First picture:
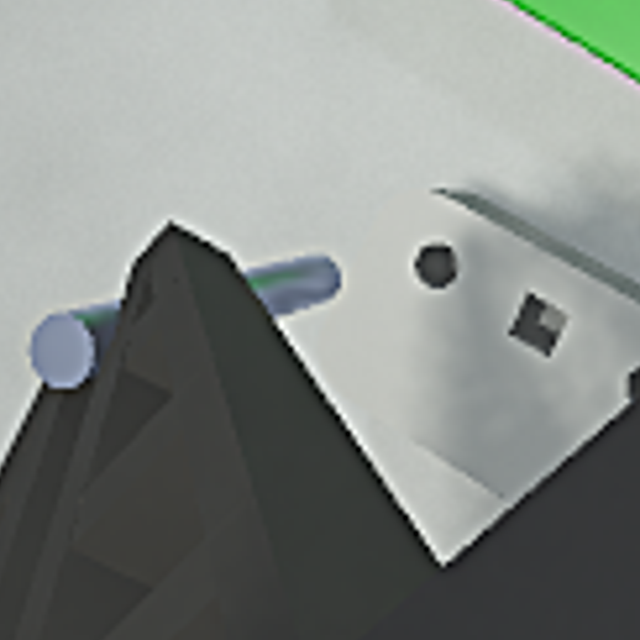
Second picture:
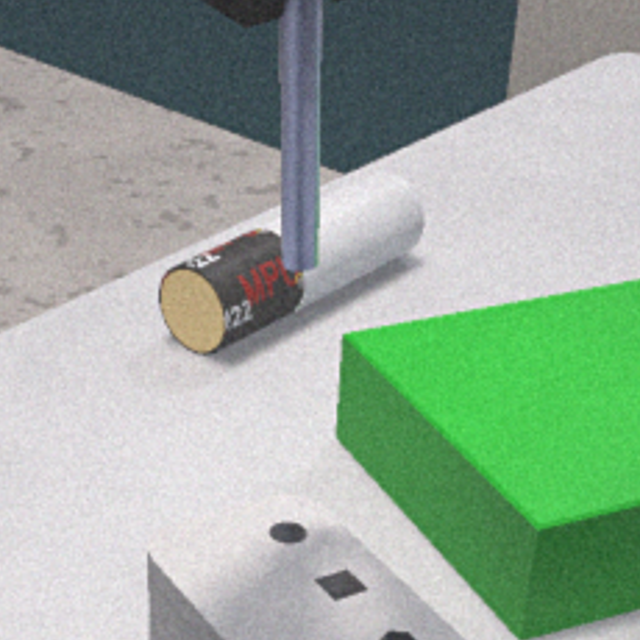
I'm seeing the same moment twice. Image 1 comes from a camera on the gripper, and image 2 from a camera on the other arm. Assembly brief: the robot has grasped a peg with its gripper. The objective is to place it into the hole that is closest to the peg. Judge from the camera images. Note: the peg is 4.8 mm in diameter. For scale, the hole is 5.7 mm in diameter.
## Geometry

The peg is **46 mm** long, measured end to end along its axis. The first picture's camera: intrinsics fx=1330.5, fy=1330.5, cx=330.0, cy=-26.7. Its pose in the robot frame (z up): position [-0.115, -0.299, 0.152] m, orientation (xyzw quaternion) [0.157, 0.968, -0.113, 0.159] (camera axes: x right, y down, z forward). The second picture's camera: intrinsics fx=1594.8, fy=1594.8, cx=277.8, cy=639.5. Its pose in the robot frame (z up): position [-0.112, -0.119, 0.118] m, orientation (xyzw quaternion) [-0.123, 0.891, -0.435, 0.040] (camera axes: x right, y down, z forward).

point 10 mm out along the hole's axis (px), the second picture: x=290, y=474
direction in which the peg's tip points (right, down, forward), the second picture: [0.01, 0.76, 0.65]
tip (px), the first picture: x=318, y=278
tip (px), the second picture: x=300, y=263
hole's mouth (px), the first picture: x=436, y=265
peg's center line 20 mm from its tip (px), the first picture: x=229, y=303
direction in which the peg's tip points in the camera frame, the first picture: [0.36, 0.11, 0.93]
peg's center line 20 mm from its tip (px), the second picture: x=300, y=112
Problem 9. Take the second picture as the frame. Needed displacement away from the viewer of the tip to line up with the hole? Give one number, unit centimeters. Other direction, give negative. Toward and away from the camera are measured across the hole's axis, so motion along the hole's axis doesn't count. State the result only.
-0.02
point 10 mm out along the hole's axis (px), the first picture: x=414, y=268
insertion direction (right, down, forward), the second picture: [-0.03, 0.78, 0.62]
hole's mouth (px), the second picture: x=288, y=532
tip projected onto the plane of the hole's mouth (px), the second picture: x=287, y=531
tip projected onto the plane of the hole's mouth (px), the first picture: x=435, y=264
